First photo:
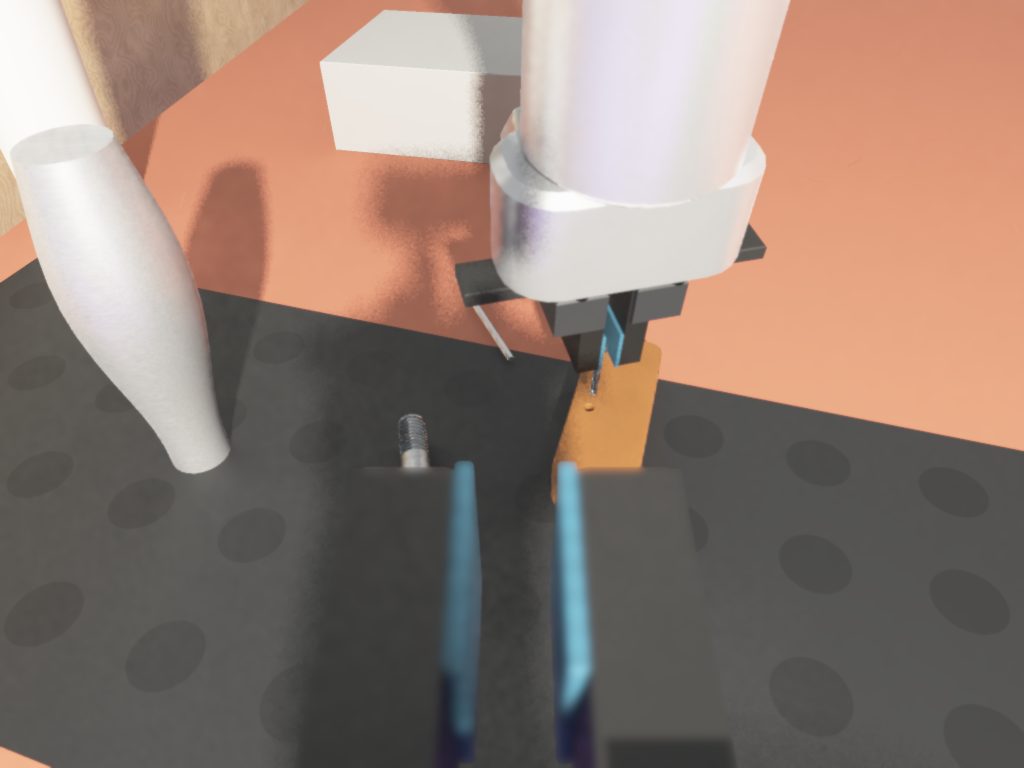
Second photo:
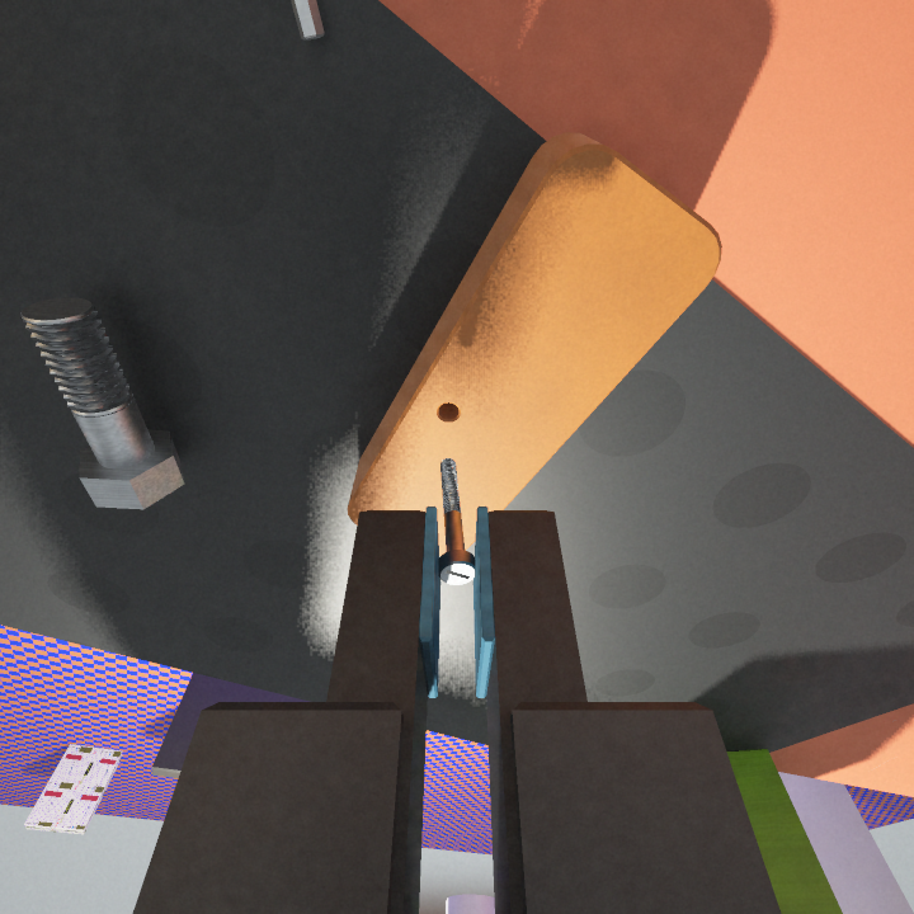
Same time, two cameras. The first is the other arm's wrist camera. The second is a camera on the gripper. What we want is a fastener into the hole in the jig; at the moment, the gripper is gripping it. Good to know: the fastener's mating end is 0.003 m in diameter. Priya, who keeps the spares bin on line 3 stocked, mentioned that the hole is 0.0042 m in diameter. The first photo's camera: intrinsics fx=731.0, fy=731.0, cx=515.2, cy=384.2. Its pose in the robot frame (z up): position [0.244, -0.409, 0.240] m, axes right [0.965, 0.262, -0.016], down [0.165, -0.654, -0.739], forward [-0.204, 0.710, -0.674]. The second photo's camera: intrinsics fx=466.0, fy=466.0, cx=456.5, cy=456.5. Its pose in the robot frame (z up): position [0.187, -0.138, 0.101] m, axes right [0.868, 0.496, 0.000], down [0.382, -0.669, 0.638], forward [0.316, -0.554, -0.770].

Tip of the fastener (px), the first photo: (593, 392)
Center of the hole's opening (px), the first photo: (588, 407)
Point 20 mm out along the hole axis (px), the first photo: (591, 372)
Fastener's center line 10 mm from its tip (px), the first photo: (596, 374)
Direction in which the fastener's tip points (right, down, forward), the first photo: [-0.05, 0.75, 0.66]
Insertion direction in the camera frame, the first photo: [0.02, 0.74, 0.67]
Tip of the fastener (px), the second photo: (448, 463)
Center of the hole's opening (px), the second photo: (448, 412)
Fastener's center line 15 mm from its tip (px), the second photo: (453, 522)
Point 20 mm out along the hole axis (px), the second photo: (447, 478)
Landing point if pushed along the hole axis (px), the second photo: (448, 427)
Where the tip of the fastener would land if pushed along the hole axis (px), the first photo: (591, 413)
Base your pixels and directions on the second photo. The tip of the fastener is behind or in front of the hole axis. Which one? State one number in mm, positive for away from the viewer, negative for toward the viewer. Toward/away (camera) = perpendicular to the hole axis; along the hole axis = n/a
+4
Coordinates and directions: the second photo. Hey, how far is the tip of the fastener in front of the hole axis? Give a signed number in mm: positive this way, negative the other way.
-4
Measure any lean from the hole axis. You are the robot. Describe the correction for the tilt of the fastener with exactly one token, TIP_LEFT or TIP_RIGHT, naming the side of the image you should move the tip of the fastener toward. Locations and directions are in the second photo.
TIP_RIGHT
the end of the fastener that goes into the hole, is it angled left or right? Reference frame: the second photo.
left
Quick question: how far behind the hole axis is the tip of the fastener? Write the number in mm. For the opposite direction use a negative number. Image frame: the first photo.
-3
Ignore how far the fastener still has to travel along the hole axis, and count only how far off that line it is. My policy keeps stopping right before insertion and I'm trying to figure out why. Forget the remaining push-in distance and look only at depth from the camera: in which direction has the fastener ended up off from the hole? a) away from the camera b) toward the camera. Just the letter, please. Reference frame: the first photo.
b
